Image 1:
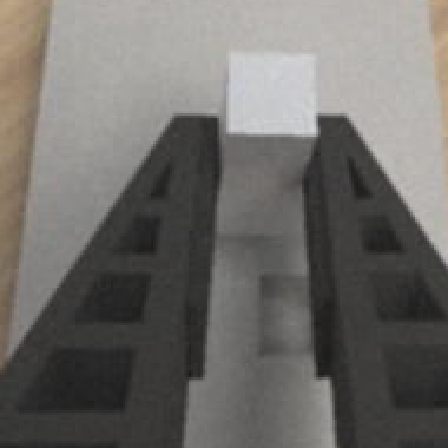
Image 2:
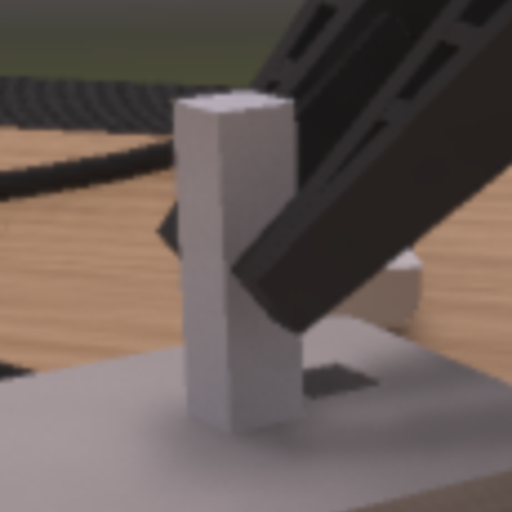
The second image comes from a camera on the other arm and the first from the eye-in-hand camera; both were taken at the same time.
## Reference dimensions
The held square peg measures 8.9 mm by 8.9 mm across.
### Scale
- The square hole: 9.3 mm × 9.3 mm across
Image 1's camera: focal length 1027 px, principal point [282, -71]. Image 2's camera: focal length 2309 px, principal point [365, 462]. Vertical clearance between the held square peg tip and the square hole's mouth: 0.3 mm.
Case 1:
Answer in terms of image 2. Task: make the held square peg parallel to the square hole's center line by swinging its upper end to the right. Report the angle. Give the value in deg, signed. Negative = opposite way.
1
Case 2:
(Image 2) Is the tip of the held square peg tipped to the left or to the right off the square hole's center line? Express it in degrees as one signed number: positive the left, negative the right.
-1
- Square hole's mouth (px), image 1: [298, 314]
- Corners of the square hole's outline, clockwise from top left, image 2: [267, 376], [337, 362], [384, 383], [313, 398]
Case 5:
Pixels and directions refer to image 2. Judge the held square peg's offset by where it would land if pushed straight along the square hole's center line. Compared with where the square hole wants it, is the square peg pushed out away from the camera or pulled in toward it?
Pulled in
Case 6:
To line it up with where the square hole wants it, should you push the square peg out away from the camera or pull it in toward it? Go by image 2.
Push out
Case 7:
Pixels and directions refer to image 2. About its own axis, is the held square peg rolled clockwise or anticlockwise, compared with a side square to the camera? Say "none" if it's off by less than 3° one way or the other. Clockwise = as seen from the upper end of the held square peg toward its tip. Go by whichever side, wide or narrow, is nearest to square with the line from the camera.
Anticlockwise
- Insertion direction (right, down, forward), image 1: [-0.06, 0.55, 0.83]
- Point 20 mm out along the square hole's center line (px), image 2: [324, 201]
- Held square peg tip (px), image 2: [245, 415]
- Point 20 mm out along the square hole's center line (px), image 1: [311, 268]
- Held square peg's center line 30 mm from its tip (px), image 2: [234, 128]
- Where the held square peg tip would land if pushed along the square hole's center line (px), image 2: [245, 417]
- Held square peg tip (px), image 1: [250, 200]
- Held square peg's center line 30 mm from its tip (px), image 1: [269, 104]
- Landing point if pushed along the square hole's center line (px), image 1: [250, 200]
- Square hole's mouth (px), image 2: [325, 379]
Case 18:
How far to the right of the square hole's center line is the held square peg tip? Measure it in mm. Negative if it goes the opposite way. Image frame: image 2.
-9
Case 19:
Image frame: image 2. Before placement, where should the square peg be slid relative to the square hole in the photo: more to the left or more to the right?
It should be slid more to the right.
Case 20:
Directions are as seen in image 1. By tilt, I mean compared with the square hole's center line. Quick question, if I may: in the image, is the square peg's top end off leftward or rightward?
It is off 2° rightward.
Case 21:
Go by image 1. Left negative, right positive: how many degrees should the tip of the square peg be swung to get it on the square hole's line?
2°
